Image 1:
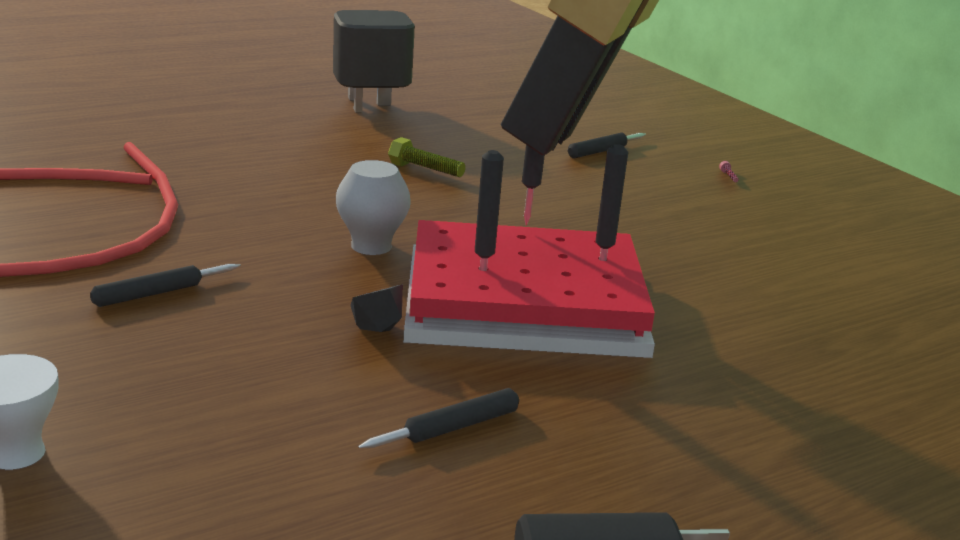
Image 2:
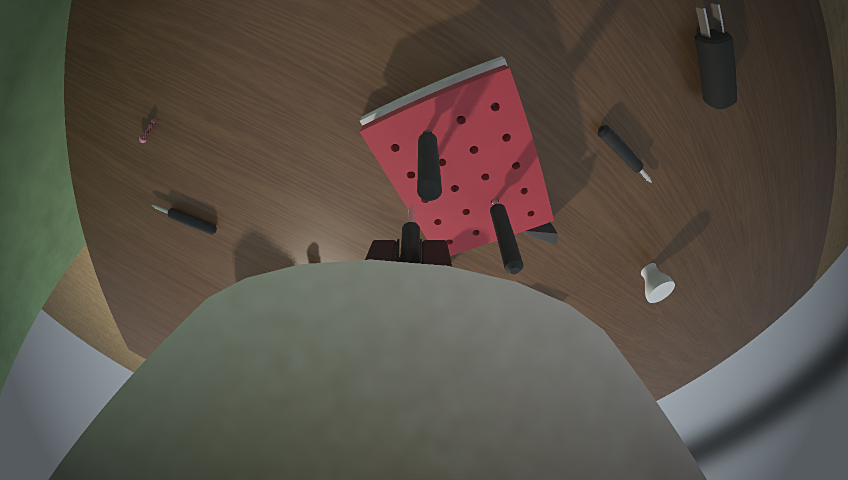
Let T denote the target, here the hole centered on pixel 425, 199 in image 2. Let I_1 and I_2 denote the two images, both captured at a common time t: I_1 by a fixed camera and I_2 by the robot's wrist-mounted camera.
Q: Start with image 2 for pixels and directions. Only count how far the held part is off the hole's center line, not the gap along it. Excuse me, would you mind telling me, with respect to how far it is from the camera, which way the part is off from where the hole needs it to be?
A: Too far from the camera
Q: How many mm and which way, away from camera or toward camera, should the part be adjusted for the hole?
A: 1.1 mm toward the camera.
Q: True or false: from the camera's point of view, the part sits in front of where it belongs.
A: False
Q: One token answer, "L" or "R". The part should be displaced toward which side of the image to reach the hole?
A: R
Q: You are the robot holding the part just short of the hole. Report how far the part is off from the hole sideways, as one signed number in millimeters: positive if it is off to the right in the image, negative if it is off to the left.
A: -6.5 mm
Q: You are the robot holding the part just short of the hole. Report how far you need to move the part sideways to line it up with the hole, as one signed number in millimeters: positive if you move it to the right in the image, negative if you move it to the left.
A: +6.5 mm
